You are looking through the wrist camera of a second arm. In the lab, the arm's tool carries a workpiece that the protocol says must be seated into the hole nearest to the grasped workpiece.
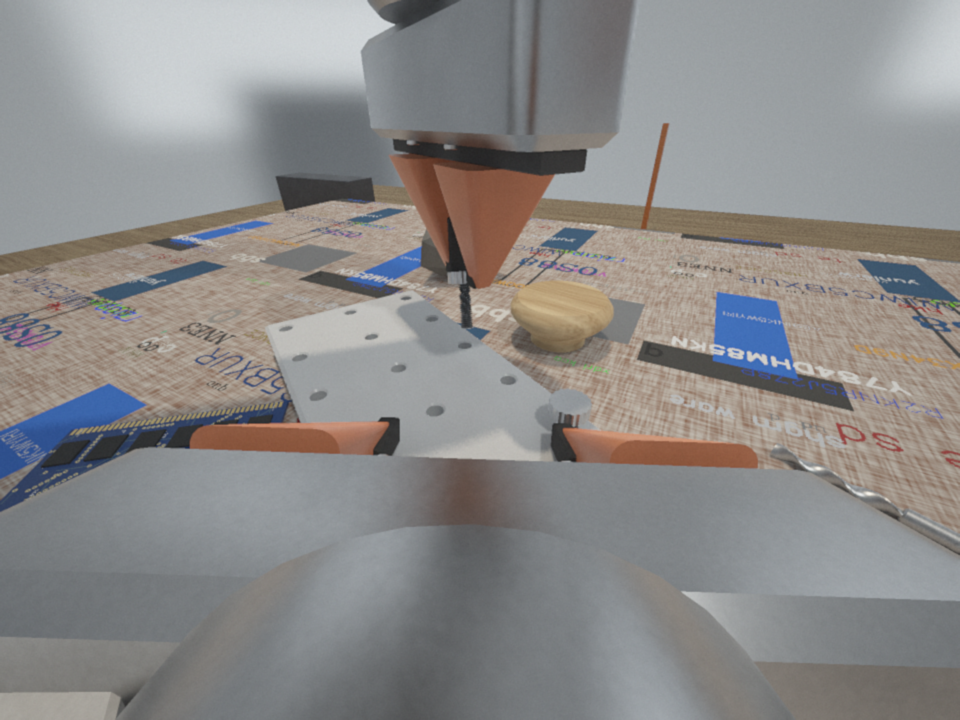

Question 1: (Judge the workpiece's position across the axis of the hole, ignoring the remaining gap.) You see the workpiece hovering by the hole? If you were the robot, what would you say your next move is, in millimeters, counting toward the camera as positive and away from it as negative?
-2.5 mm
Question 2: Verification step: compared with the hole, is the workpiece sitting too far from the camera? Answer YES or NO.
NO
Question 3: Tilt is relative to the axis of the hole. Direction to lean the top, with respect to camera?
Toward the camera.
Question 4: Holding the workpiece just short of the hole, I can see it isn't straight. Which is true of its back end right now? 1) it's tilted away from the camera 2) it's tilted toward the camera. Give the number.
1
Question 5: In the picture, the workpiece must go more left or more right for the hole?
More left
